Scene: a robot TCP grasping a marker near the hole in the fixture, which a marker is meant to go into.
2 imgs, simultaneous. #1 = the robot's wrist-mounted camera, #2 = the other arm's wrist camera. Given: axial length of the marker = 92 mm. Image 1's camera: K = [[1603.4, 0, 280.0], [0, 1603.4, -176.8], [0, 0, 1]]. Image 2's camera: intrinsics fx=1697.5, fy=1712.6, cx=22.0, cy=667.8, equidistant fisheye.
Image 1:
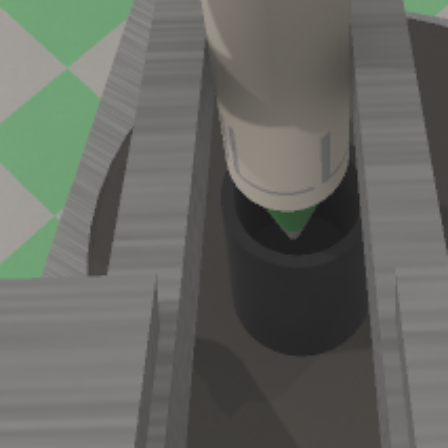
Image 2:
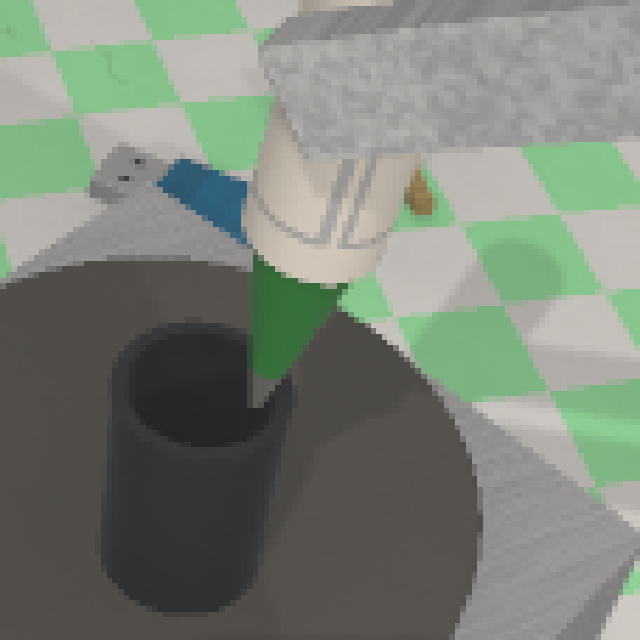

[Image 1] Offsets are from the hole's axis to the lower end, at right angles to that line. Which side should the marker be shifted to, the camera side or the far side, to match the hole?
The far side, 5.9 mm.
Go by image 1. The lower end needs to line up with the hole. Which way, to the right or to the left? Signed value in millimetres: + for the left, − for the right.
-0.7
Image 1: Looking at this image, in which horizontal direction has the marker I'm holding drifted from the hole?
To the left.
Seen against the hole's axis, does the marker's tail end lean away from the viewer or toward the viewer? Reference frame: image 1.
toward
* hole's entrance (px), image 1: [298, 194]
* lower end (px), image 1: [293, 233]
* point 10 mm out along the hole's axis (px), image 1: [296, 152]
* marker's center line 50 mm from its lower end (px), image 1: [279, 39]
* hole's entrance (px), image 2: [202, 388]
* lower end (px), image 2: [255, 403]
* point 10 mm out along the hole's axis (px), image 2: [212, 316]
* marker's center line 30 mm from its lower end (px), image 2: [329, 182]
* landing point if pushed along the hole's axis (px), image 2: [252, 417]
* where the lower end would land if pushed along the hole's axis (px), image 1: [293, 241]
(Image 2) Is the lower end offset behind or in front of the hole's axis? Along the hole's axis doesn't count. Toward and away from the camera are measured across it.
in front
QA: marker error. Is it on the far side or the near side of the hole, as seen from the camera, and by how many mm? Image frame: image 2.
Near side, 2.8 mm
